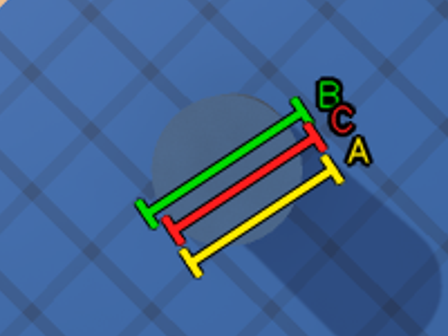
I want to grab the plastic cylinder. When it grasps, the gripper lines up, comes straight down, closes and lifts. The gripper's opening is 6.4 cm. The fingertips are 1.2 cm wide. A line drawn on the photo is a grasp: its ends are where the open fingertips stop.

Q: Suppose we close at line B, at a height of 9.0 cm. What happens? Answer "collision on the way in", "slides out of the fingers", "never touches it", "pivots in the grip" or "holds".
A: never touches it
